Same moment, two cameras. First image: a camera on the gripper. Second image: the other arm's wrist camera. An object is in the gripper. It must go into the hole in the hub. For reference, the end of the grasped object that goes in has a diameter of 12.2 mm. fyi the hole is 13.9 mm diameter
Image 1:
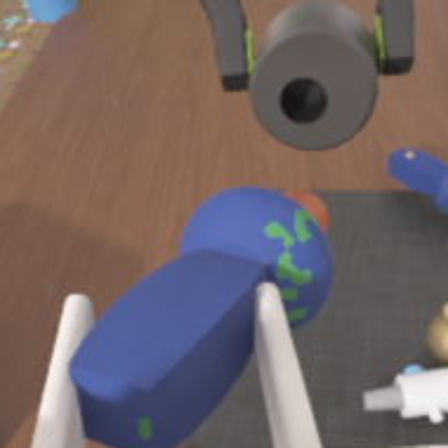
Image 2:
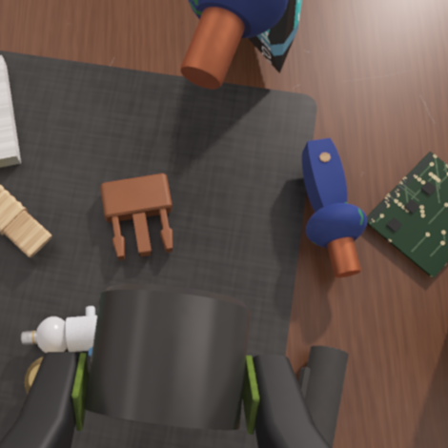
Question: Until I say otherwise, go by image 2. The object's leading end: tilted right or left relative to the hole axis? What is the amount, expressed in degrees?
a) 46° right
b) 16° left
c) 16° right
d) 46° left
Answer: b
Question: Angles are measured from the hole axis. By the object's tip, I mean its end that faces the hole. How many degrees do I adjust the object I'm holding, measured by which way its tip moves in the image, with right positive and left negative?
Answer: 16°
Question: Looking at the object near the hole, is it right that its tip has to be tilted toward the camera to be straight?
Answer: Yes
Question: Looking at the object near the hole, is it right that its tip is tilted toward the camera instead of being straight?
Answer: No
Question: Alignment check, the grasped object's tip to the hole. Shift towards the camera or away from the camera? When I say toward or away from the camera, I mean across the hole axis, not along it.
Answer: towards
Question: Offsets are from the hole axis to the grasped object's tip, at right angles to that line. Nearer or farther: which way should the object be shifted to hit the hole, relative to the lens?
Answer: Nearer
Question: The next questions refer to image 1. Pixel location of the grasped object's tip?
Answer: (301, 216)
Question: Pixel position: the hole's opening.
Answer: (303, 101)
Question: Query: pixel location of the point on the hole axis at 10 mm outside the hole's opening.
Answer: (301, 114)
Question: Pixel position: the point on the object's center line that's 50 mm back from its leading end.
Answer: (186, 335)
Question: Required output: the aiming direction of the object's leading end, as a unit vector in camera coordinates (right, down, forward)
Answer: [0.39, -0.44, 0.81]
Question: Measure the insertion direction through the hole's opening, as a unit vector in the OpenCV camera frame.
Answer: [0.11, -0.60, 0.79]
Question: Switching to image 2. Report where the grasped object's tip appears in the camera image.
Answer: (200, 78)
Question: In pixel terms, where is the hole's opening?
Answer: (185, 300)
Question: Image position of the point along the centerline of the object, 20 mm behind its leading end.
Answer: (228, 8)
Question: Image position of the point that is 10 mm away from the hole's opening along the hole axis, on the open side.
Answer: (190, 261)
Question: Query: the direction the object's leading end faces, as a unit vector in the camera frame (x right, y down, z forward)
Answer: [-0.38, 0.92, 0.04]
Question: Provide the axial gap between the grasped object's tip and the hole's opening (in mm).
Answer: 61 mm
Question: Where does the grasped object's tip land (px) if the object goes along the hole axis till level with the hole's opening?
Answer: (174, 299)
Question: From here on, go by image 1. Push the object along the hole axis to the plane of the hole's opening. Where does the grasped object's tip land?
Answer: (314, 106)
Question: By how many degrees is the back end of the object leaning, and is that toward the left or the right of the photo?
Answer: 17°, toward the left.
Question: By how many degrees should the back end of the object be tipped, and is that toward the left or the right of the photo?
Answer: 17°, toward the right.
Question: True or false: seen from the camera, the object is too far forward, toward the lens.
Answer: False
